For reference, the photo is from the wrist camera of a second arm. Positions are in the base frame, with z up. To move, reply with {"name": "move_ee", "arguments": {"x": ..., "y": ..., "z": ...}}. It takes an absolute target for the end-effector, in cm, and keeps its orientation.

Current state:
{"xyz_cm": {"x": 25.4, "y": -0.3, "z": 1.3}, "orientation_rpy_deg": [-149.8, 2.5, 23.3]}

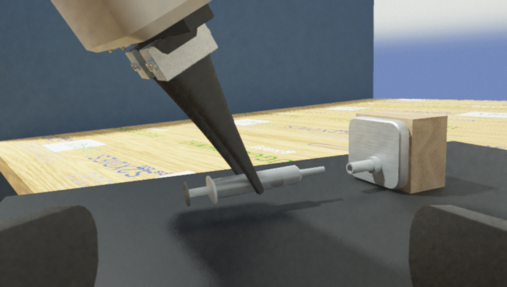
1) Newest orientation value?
[-149.8, 2.5, 23.3]
